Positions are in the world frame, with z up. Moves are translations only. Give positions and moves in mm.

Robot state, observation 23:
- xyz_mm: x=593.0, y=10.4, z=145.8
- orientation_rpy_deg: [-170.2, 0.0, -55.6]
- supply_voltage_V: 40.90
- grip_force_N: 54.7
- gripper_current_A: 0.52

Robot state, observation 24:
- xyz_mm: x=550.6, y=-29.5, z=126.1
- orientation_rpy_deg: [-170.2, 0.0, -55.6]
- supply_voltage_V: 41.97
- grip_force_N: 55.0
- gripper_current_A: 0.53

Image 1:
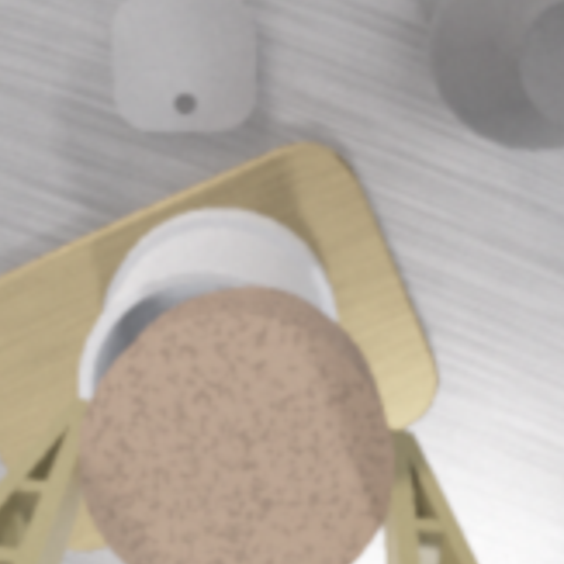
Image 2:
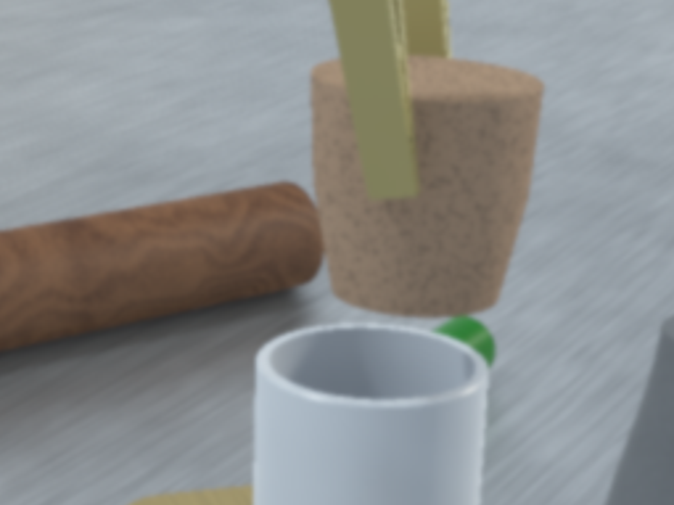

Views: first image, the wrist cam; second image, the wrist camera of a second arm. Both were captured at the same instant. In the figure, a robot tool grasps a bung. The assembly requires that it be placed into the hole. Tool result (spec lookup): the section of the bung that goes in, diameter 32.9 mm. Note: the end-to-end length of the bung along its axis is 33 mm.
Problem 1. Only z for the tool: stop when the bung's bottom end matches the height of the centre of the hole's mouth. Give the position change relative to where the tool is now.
x=0.0, y=0.0, z=-15.1
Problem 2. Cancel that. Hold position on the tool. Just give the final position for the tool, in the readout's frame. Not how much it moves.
x=550.6, y=-29.5, z=126.1
